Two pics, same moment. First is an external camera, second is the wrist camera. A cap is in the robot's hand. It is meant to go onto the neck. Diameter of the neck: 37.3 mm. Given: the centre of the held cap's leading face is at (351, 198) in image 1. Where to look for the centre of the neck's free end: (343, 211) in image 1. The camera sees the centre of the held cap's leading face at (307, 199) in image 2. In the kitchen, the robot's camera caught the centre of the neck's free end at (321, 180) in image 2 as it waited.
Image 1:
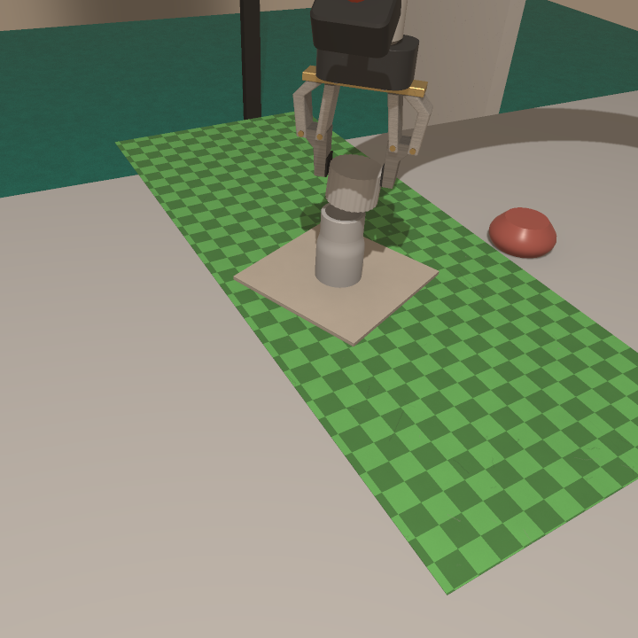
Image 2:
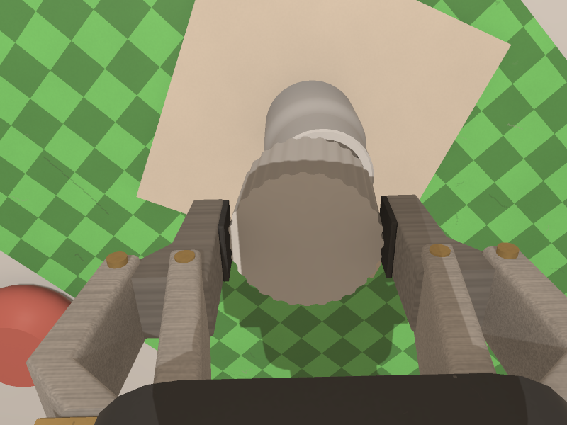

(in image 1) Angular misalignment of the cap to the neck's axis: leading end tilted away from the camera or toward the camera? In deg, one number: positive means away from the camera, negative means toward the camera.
1
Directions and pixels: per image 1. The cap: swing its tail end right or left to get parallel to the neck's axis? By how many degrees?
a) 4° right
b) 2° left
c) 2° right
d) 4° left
d
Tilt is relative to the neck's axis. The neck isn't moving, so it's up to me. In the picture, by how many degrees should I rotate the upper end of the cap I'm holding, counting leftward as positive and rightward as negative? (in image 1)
4°
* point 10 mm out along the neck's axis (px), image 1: (344, 200)
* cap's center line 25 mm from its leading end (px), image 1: (356, 170)
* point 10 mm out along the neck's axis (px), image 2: (323, 192)
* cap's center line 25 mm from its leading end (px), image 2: (305, 237)
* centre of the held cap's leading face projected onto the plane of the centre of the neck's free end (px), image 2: (305, 183)
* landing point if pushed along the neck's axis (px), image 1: (350, 211)
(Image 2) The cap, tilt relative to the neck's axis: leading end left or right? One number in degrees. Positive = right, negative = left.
4
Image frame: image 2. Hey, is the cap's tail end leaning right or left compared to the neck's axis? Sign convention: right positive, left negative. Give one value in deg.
-4
